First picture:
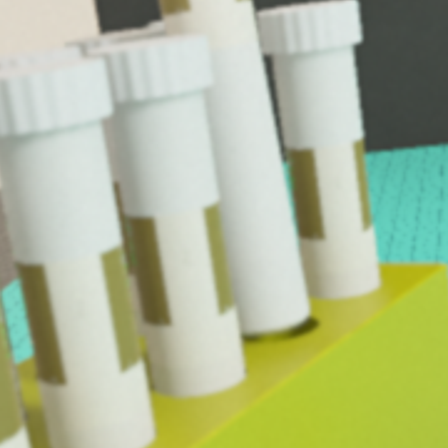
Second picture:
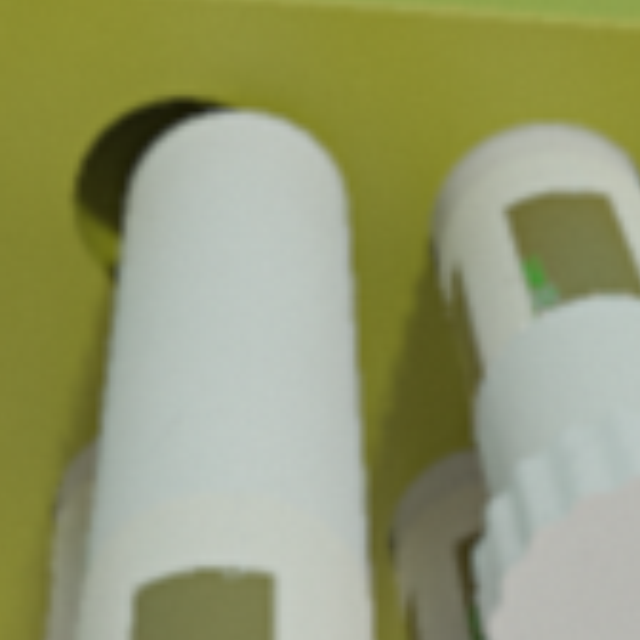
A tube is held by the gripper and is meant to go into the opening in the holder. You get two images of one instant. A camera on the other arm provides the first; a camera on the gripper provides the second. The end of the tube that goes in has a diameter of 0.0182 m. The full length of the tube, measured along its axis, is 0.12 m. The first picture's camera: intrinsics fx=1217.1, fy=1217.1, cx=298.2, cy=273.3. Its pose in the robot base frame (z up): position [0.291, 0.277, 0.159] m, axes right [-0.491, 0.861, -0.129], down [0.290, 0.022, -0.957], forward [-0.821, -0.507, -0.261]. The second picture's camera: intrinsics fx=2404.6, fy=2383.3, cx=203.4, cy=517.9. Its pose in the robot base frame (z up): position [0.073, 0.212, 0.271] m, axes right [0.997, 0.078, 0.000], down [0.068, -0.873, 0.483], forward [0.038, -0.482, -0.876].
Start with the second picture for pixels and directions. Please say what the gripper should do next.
Tilt the tube's back end 4° toward the camera, pivoting on its tip. Move the tube 5 mm left and 1 mm away from the camera. Then slide it straight in.
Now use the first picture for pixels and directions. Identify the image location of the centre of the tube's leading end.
(268, 323)
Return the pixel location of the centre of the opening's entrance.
(277, 328)
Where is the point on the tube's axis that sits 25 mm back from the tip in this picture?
(246, 210)
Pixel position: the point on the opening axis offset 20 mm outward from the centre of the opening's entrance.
(264, 240)
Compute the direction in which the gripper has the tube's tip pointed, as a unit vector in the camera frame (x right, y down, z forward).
[0.18, 0.96, 0.21]
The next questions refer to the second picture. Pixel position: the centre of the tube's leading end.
(237, 208)
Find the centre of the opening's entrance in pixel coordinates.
(183, 202)
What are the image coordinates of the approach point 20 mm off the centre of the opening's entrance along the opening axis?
(181, 296)
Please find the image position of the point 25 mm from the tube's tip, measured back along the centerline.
(233, 351)
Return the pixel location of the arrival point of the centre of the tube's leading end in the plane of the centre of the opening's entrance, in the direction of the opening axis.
(236, 196)
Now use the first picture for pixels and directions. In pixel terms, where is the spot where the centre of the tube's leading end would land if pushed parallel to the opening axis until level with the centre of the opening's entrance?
(270, 335)
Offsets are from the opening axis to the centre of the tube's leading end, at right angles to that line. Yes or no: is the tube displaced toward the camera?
Yes
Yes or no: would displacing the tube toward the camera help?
No
